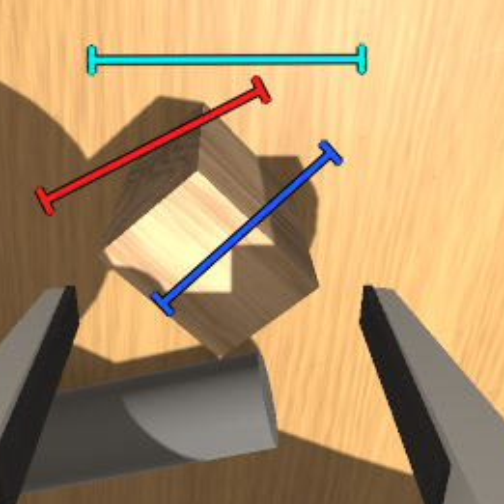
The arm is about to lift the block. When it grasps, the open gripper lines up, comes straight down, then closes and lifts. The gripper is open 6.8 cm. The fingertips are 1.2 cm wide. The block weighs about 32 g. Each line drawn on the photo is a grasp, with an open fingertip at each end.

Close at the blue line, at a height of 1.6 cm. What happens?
It's held firmly, and lifts cleanly.
